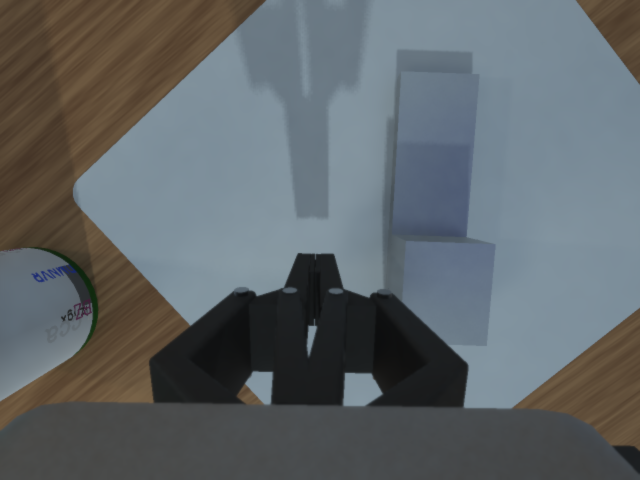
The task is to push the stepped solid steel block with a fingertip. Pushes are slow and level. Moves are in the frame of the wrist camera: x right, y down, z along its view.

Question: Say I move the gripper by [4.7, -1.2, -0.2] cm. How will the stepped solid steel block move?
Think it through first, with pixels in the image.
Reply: The push goes from [315, 277] to [417, 251].
In the image, it goes mostly right.
The center of mass is at [432, 246]. Projected to the push's height, it's at [440, 249].
The push's line passes through the center of mass.
Pushing right, through the center of mass, slides it with almost no turn.
Answer: It slides along with almost no turn.
